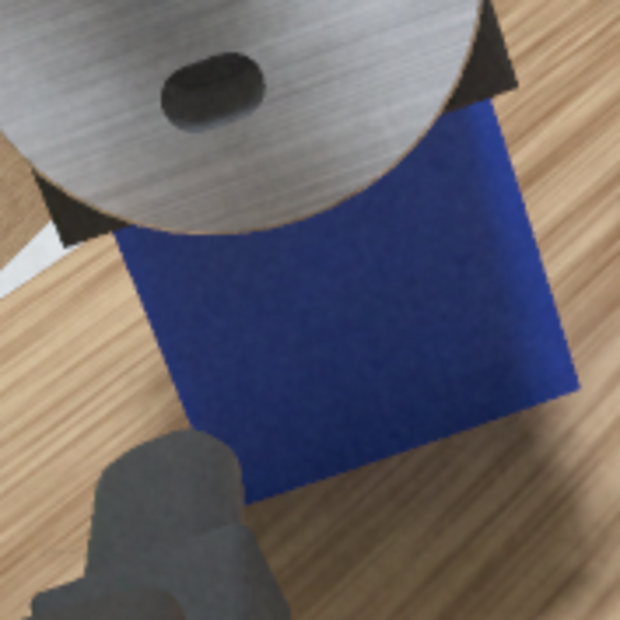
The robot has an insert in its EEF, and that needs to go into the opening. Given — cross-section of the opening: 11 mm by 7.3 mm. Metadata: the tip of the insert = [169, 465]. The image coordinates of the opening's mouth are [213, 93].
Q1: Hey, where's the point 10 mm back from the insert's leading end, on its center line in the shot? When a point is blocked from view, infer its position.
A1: [165, 541]
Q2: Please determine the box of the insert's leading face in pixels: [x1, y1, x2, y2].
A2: [118, 428, 221, 501]
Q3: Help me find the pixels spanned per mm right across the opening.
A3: 9.8
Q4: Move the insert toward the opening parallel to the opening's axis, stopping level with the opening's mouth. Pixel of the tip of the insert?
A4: [161, 175]
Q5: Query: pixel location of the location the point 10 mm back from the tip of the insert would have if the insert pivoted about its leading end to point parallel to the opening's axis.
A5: [171, 536]
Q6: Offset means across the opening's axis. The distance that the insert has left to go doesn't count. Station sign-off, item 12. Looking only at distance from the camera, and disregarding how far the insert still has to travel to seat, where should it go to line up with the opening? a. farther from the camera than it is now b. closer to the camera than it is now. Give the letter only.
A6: b
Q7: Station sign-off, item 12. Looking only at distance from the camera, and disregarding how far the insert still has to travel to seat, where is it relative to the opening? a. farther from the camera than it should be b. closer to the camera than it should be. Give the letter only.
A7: a
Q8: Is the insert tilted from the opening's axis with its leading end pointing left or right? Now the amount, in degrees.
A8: right, 3°
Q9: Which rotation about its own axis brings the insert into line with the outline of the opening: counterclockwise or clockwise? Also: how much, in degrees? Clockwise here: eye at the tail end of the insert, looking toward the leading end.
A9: clockwise, 4°
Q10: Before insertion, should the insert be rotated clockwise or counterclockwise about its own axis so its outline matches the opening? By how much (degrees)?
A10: clockwise, 4°
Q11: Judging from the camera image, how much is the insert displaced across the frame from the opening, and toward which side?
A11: 6.0 mm toward the left
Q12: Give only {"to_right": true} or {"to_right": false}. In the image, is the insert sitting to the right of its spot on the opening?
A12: {"to_right": false}
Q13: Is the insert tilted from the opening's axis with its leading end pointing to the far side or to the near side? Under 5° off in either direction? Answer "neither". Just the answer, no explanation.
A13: neither
